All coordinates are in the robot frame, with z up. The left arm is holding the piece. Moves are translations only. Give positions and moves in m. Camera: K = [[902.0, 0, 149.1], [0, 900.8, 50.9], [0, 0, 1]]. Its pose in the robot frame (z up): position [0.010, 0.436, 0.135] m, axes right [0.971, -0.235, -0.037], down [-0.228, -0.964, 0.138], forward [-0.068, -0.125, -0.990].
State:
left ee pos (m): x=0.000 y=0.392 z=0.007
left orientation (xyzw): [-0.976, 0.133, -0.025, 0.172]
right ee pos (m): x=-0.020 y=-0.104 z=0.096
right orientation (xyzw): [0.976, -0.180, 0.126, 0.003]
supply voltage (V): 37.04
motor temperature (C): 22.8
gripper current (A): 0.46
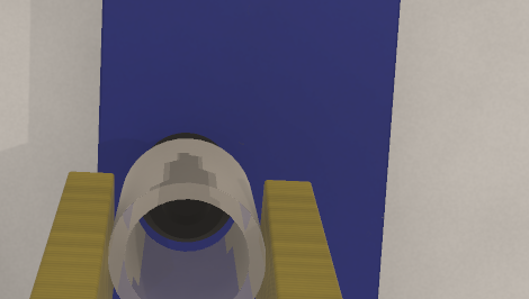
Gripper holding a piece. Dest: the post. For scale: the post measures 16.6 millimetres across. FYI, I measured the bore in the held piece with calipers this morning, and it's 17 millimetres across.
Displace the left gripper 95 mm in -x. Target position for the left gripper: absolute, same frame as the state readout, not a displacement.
x=-0.095 y=0.392 z=0.007
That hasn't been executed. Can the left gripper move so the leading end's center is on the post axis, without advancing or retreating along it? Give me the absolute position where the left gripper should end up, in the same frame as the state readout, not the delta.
x=0.000 y=0.392 z=0.007
